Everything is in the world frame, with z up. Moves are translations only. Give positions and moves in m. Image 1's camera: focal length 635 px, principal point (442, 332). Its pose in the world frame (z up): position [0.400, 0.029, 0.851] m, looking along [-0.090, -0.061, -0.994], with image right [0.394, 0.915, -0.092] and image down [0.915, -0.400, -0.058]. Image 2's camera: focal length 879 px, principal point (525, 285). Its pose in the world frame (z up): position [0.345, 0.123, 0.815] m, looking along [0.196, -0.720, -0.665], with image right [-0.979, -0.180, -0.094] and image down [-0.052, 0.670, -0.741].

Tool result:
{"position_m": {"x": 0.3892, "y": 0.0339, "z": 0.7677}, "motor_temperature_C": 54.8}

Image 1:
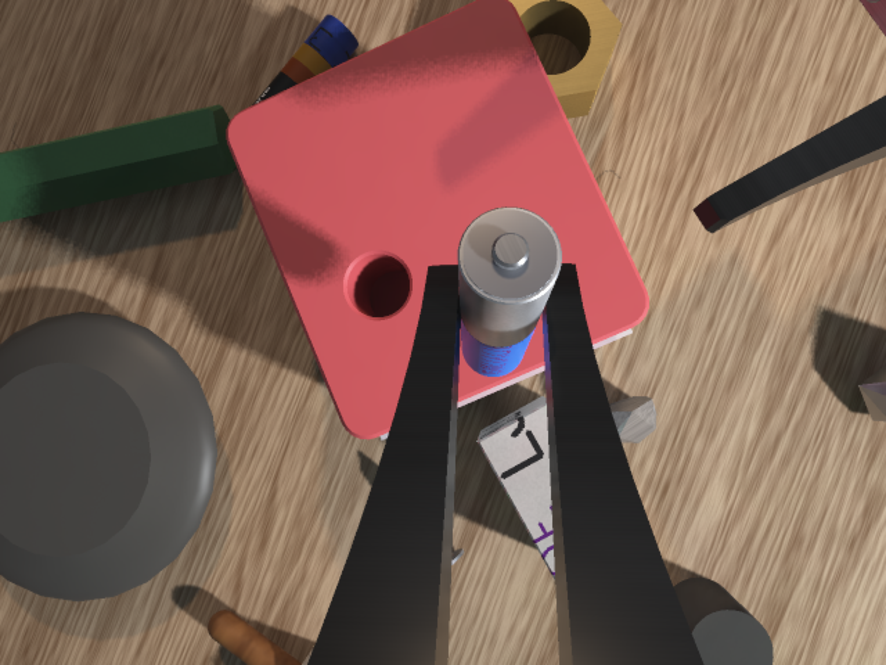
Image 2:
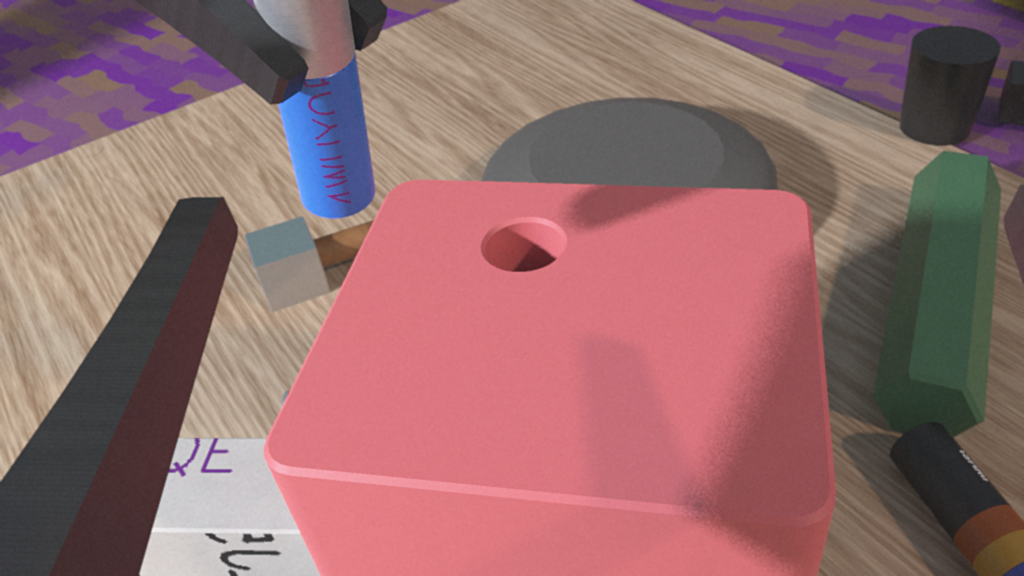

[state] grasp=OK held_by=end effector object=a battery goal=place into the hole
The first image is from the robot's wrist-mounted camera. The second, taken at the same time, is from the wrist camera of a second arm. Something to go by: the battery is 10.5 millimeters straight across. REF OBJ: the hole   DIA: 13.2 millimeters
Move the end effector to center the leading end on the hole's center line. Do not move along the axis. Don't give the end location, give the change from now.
{"x": -0.0218, "y": -0.0166, "z": 0.0000}

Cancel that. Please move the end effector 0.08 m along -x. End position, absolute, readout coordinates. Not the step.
{"x": 0.3092, "y": 0.0339, "z": 0.7677}
